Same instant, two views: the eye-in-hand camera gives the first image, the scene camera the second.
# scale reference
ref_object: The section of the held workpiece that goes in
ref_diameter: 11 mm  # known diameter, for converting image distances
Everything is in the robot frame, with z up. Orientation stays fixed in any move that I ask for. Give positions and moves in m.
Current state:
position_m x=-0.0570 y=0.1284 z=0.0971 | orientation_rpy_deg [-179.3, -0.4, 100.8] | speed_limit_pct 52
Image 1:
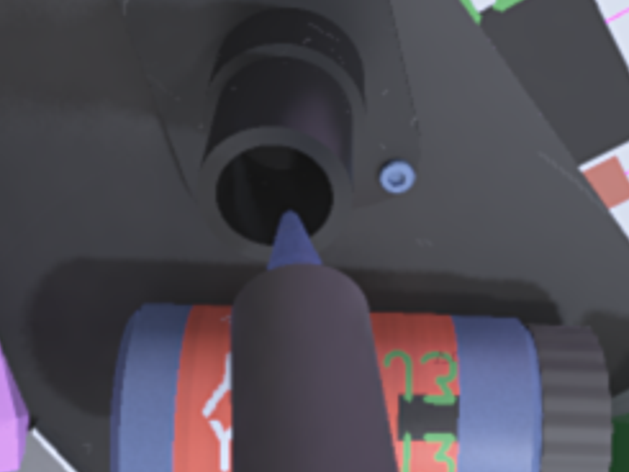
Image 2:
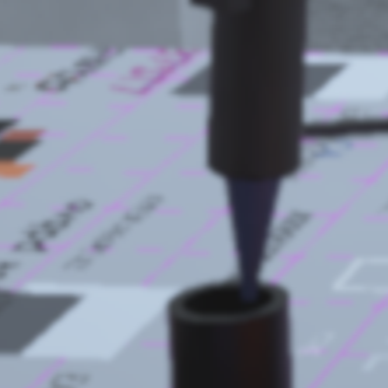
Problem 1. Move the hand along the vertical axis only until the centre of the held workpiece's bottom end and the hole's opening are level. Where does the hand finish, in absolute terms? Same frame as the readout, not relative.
x=-0.0570 y=0.1284 z=0.0968
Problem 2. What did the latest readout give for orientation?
[-179.3, -0.4, 100.8]
